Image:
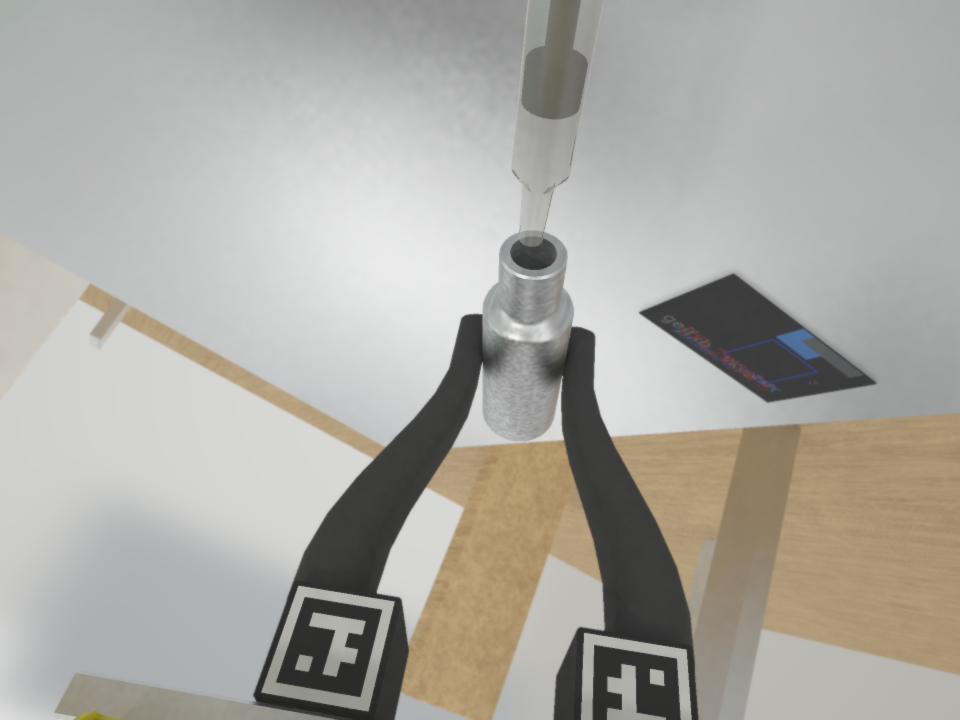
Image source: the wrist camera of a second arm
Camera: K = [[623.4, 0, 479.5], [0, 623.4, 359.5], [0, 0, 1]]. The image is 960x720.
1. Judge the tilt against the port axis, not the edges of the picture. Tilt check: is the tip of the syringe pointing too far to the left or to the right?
left
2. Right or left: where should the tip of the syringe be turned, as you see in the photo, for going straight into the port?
right
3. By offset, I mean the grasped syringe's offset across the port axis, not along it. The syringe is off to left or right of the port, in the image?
Left
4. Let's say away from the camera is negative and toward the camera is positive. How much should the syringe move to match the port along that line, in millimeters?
-3.0 mm
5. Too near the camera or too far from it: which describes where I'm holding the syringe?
Too near the camera.
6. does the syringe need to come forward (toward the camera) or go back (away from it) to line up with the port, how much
back, 3.0 mm
